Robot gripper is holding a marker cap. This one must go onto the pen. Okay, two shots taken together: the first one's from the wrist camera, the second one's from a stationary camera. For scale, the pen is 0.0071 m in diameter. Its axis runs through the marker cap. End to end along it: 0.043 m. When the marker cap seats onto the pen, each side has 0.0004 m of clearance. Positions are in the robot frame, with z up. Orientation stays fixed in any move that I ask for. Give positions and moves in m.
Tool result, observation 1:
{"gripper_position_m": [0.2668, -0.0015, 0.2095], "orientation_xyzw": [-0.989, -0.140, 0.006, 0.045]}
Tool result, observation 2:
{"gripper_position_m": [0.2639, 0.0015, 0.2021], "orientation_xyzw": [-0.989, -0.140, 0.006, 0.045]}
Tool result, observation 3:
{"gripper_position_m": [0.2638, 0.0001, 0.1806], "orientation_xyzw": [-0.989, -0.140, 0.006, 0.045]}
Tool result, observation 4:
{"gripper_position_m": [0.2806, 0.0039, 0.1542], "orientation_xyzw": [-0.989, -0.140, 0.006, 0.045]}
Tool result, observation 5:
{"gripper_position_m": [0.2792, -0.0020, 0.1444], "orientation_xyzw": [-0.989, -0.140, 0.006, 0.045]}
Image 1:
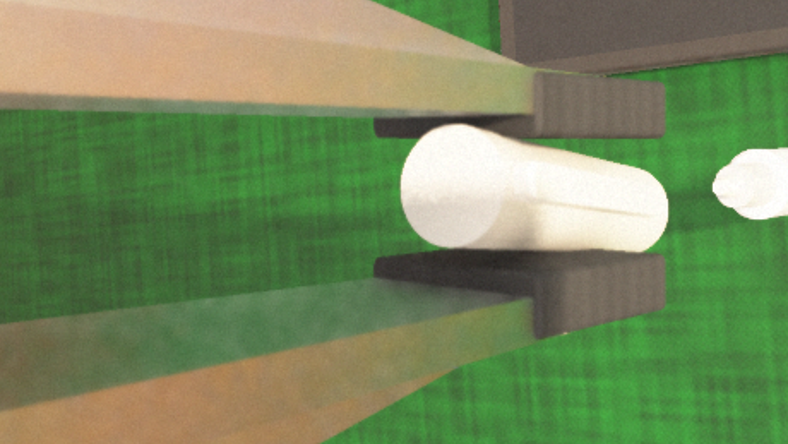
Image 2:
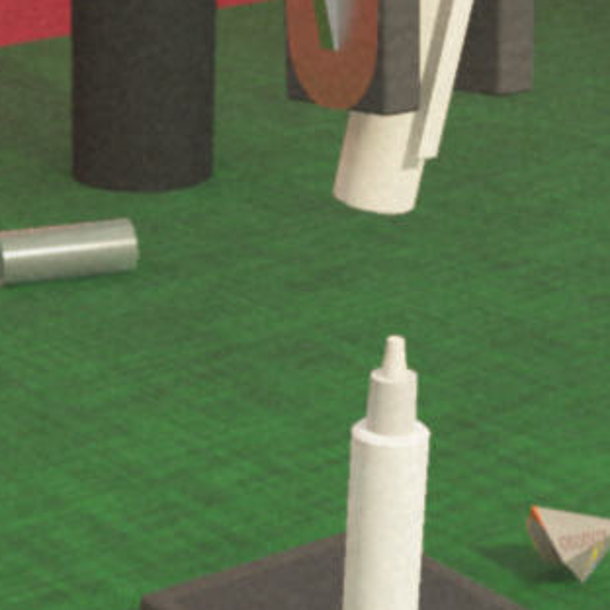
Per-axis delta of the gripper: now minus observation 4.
[-0.0014, -0.0059, -0.0098]
